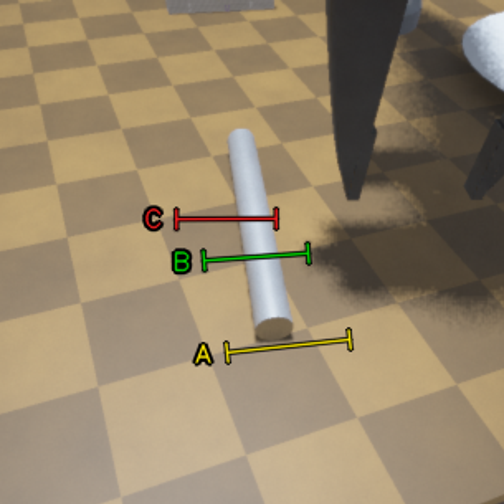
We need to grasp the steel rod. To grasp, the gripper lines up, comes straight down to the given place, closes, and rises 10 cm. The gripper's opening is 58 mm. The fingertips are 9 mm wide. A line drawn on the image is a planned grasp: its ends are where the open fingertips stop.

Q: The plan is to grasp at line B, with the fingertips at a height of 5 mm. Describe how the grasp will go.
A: It's held firmly, and lifts cleanly.
